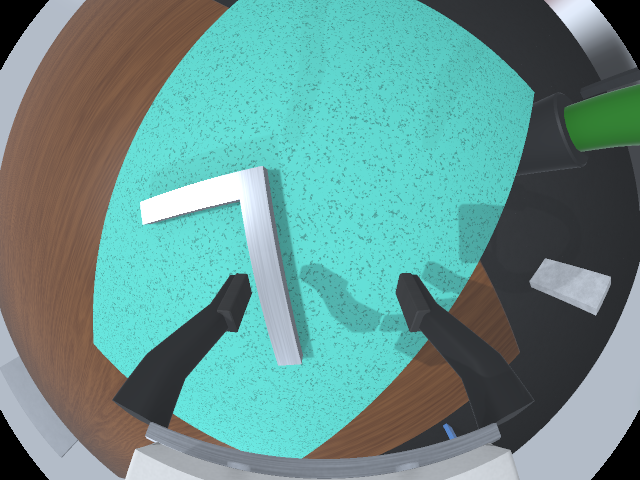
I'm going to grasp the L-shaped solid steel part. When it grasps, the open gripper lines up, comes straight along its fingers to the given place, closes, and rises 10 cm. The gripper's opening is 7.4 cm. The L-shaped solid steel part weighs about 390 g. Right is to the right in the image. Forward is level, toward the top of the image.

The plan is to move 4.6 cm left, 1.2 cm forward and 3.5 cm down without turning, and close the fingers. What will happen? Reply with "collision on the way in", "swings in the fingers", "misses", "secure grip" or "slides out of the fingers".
secure grip
